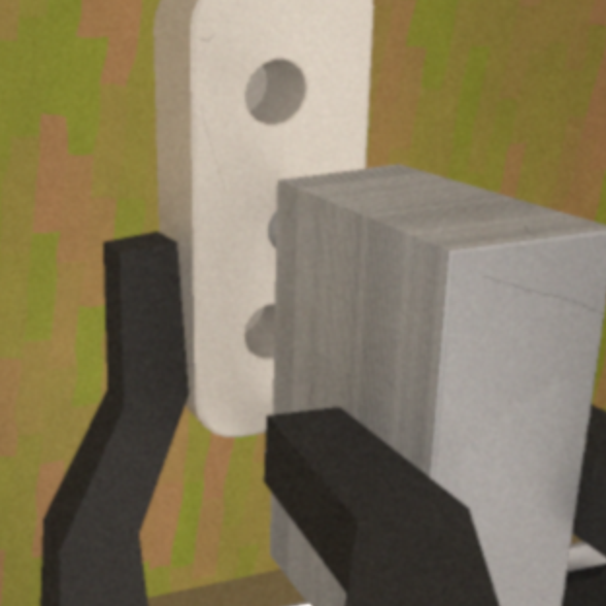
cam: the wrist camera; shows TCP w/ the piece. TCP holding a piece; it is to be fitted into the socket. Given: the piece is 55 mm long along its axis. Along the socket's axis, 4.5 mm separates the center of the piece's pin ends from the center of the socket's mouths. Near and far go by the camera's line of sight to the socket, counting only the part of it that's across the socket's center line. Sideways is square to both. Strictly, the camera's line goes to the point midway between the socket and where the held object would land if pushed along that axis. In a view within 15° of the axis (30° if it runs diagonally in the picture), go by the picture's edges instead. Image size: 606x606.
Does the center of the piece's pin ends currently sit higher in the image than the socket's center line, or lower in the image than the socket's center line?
Lower
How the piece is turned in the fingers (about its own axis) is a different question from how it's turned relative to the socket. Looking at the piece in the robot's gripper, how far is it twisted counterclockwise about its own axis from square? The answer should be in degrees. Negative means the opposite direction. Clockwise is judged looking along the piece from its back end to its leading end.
+1
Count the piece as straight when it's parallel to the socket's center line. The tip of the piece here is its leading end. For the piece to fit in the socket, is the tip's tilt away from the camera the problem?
Yes
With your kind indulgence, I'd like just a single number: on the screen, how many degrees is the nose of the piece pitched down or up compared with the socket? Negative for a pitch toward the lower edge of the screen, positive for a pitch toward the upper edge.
+2°
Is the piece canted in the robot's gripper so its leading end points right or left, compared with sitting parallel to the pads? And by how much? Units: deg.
1° right
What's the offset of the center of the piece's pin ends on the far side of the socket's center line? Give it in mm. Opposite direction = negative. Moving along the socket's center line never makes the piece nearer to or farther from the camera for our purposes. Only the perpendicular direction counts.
+12
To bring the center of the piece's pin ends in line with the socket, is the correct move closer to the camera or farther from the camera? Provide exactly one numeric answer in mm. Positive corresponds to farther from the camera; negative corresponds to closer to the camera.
-12
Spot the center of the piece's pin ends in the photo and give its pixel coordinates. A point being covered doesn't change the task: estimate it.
(289, 343)
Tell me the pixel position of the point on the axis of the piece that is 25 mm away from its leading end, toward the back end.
(367, 402)
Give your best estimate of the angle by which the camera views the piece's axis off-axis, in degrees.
31
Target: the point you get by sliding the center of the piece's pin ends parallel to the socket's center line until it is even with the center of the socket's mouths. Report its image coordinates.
(276, 334)
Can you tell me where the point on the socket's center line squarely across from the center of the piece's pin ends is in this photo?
(288, 223)
